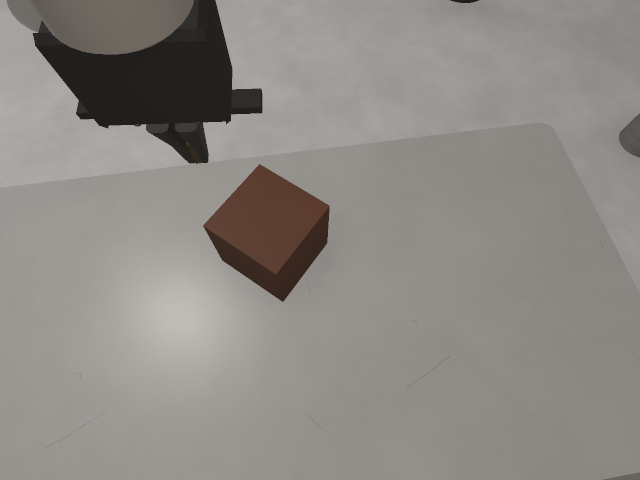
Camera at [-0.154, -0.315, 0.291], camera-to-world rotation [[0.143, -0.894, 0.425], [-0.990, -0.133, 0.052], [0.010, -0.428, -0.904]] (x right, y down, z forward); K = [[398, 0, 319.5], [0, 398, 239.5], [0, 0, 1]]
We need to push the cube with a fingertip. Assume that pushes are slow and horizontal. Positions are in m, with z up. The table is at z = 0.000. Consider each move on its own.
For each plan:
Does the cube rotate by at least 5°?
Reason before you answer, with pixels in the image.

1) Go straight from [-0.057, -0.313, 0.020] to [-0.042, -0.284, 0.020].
Center of mass: [271, 235]
Path: [332, 279] to [297, 256]
The line of the push goes through the center of mass.
That leaves almost no lever to turn it.
Answer: No.

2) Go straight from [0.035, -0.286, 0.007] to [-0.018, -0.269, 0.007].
Center of mass: [271, 235]
Path: [314, 180] to [283, 232]
The line of the push goes through the center of mass.
That leaves almost no lever to turn it.
Answer: No.

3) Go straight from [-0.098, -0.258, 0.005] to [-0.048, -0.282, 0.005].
Center of mass: [271, 235]
Path: [248, 330] to [293, 270]
Looking along the push, its line passes 0.023 m right of the center of mass.
Pushing on the right turns it counterclockwise.
Answer: Yes.

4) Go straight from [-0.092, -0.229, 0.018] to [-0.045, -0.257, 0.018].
Center of mass: [271, 235]
Path: [206, 311] to [260, 255]
The line of the push goes through the center of mass.
That leaves almost no lever to turn it.
Answer: No.
